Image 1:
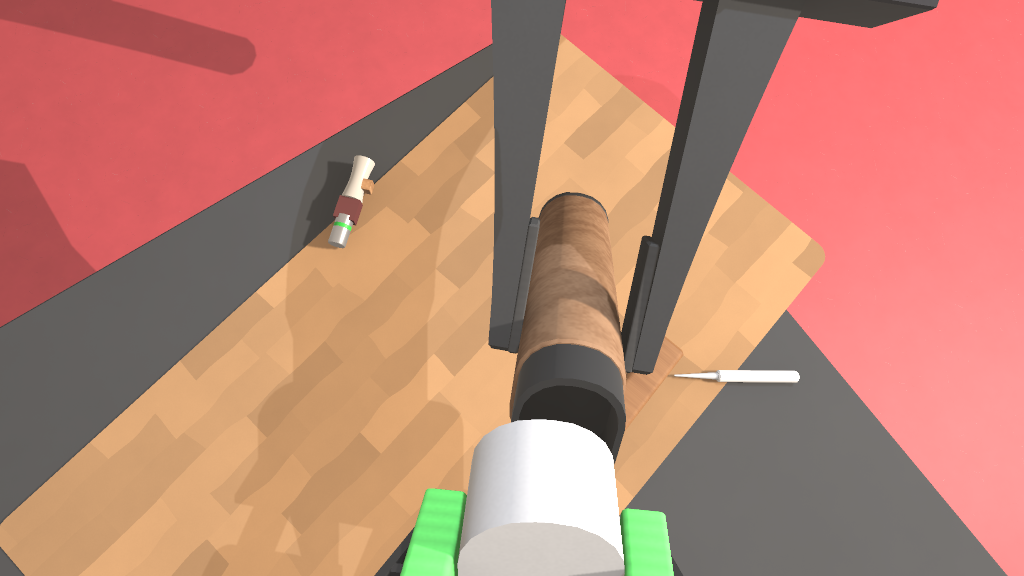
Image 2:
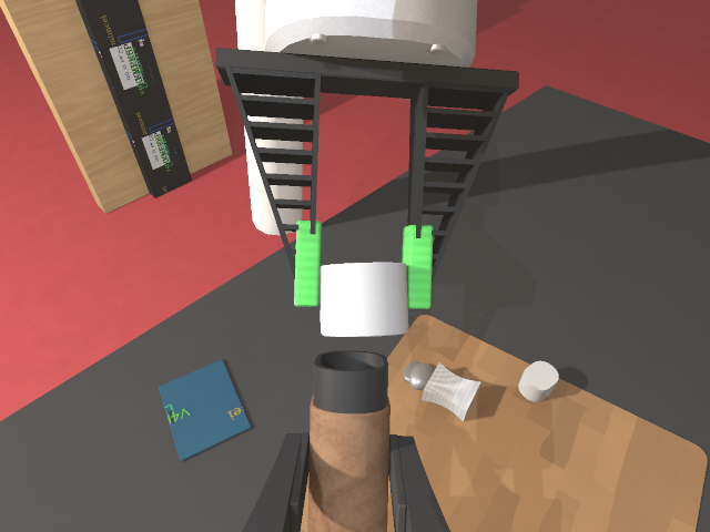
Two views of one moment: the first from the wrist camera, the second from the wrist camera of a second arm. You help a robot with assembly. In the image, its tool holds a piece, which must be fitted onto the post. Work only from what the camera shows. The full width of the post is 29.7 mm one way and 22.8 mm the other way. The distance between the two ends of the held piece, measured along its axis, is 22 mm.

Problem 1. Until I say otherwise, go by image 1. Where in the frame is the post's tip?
(565, 437)

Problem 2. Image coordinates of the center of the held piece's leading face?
(541, 480)

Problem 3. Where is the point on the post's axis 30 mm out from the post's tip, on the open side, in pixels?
(561, 563)

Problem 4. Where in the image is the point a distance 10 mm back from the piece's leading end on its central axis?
(540, 524)

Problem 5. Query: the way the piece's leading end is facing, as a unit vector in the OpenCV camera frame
[0.06, -0.56, 0.83]

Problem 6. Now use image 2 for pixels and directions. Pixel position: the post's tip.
(351, 360)

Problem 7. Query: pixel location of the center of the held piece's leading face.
(363, 332)

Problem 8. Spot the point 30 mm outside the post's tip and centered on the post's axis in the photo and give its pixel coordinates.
(353, 265)

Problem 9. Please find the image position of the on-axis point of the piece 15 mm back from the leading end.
(361, 286)

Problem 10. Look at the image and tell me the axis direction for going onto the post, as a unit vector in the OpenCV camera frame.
[-0.02, 1.00, 0.03]

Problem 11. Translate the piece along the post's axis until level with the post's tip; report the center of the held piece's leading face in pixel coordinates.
(362, 357)

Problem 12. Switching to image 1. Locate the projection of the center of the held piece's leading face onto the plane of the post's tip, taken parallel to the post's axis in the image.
(543, 451)

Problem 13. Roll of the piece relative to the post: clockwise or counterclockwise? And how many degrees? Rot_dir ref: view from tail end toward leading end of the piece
6° counterclockwise

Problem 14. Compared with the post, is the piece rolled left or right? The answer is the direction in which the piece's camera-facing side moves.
Left

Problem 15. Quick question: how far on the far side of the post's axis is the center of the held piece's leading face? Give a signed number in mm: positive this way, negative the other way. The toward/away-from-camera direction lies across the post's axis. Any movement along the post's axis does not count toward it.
4

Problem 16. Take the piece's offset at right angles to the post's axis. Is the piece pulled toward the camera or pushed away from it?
pushed

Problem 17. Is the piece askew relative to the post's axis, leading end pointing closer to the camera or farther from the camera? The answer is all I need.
Closer

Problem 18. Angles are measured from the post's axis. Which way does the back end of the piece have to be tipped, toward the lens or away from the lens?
Toward the lens
